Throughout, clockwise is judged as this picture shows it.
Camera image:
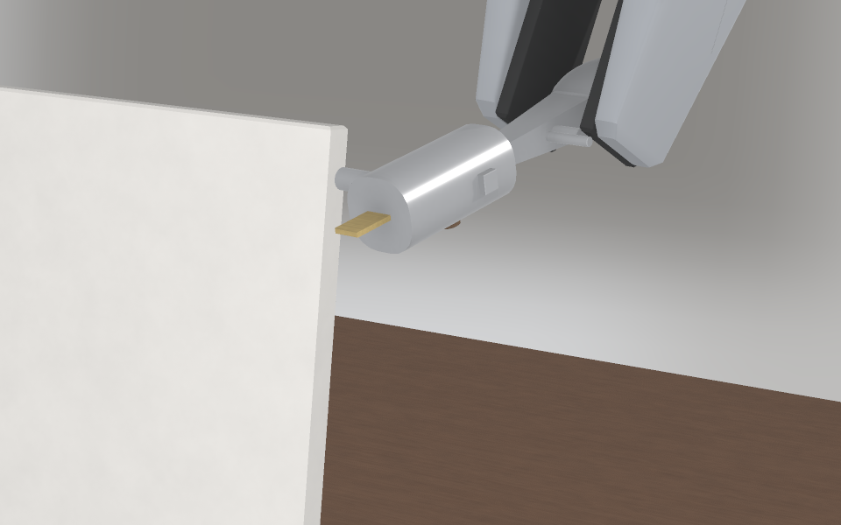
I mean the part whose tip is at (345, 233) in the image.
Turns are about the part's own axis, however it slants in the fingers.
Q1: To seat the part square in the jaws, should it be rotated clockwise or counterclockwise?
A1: clockwise
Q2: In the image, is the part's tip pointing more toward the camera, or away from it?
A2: toward
